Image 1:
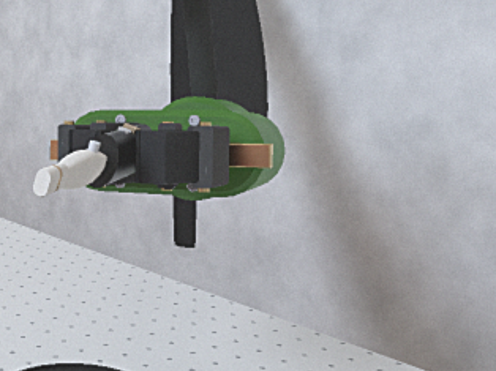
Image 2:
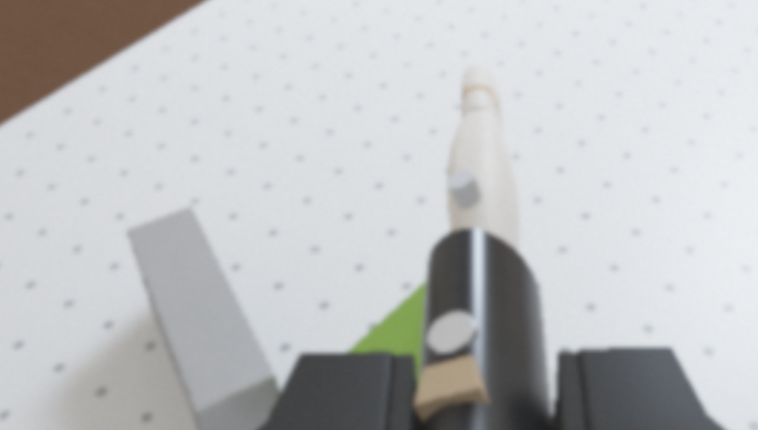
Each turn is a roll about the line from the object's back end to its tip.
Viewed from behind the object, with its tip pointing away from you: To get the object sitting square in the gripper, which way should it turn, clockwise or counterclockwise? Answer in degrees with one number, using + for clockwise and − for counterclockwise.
19
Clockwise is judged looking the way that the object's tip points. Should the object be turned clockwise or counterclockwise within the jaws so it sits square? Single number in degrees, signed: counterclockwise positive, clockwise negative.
-19
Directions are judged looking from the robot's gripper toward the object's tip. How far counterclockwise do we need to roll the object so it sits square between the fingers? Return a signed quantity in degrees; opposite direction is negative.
-19
